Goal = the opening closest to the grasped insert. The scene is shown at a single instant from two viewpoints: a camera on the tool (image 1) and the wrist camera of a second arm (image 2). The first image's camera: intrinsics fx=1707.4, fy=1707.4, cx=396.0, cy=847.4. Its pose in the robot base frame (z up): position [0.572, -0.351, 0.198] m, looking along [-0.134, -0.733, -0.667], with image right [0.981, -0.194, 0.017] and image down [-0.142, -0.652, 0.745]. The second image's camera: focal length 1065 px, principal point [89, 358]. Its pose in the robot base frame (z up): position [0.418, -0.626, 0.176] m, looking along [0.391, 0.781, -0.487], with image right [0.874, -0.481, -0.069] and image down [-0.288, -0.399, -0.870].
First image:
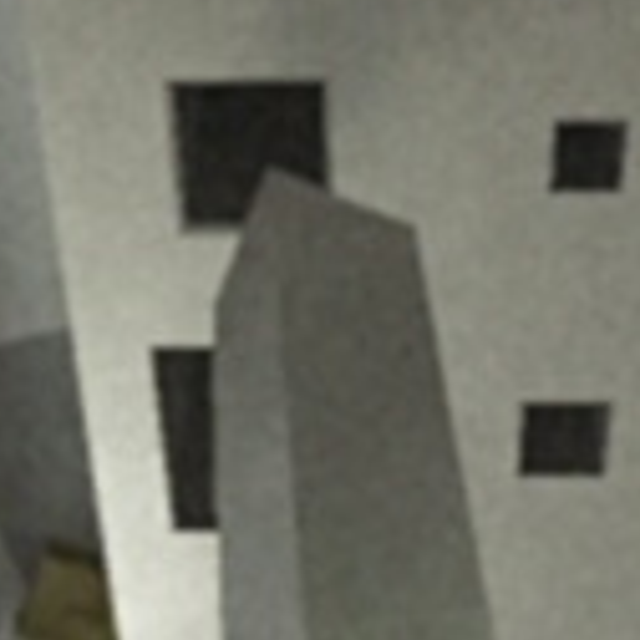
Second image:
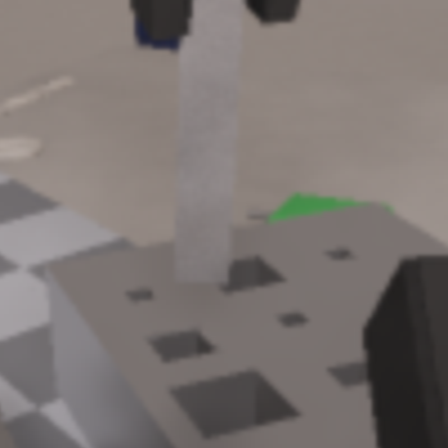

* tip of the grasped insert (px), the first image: [312, 266]
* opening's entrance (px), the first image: [252, 159]
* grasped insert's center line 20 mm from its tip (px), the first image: [325, 394]
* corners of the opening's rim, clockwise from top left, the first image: [170, 85], [324, 84], [328, 228], [184, 229]
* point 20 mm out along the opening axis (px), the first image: [242, 271]
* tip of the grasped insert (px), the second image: [202, 272]
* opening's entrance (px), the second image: [181, 343]
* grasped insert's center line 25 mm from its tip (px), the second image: [205, 175]
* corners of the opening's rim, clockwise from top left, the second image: [147, 337], [196, 326], [217, 349], [166, 361]
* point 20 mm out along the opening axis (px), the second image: [179, 272]
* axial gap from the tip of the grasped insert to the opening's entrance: 18.8 mm
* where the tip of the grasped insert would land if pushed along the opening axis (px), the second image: [203, 339]
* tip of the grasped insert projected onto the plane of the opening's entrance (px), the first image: [315, 161]
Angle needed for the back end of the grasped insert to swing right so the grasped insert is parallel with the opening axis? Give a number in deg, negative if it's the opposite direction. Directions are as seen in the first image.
-4
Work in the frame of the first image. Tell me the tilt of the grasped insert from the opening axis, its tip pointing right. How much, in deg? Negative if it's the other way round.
-4
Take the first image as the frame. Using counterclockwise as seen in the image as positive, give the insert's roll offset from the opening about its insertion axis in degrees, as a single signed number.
-25
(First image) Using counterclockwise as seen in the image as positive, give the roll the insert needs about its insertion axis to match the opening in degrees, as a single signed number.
25
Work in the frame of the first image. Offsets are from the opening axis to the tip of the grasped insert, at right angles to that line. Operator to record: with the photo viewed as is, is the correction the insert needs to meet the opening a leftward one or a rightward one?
Leftward
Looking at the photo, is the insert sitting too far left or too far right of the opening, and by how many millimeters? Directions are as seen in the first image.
Too far right, 5.9 mm
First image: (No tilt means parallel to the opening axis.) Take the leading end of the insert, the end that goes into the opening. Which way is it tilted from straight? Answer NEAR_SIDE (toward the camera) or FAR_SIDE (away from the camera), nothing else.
FAR_SIDE
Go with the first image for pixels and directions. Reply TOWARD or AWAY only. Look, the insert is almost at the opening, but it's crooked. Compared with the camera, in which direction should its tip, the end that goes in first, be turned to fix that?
TOWARD
